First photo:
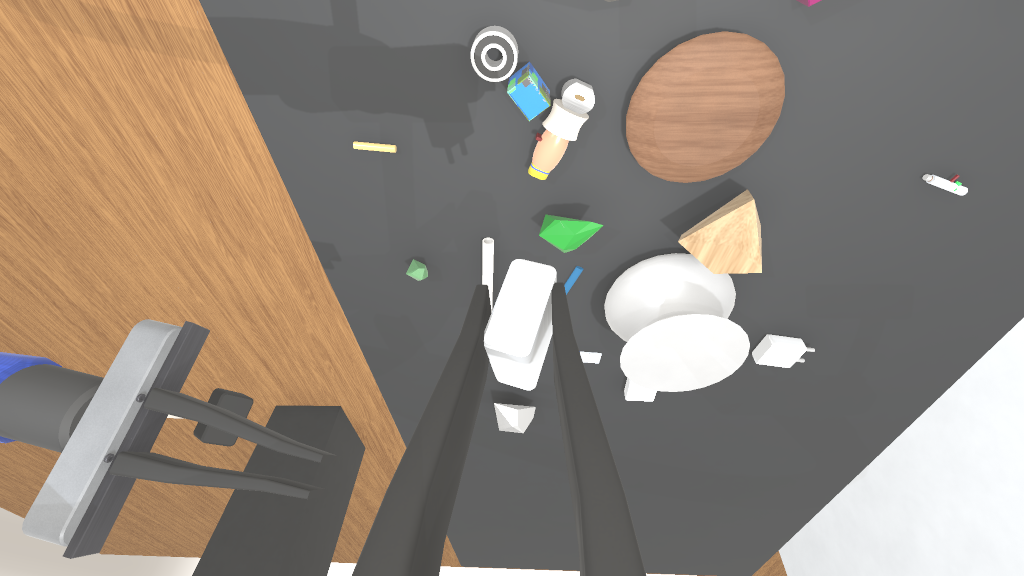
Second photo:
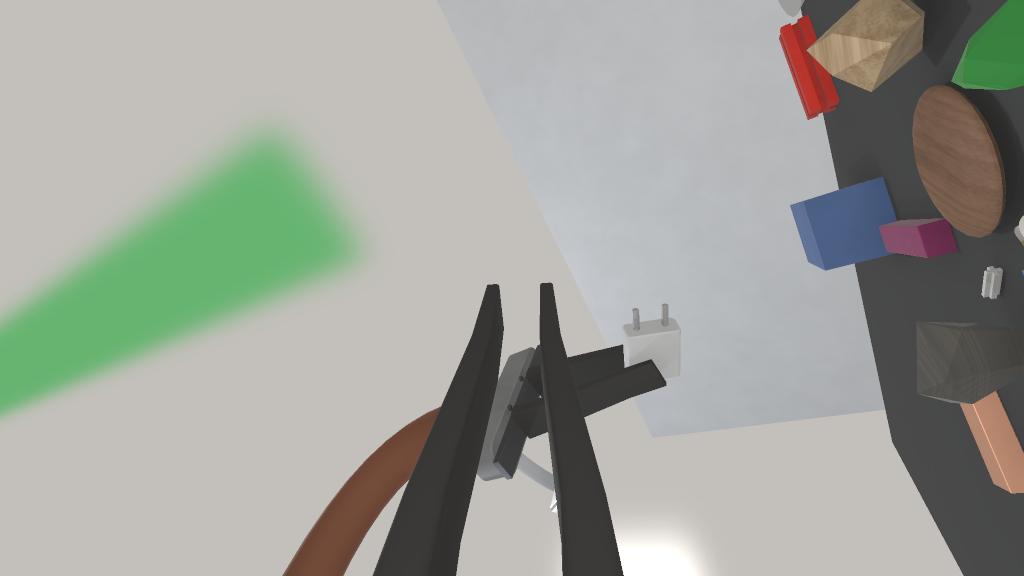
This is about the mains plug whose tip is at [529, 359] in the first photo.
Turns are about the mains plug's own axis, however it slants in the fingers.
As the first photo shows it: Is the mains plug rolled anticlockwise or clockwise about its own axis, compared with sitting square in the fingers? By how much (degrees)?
Clockwise, 17.4°
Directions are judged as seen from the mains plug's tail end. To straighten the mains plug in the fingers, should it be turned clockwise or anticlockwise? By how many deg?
Anticlockwise, 17.4°
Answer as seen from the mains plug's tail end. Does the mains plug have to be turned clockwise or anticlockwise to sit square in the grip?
Anticlockwise
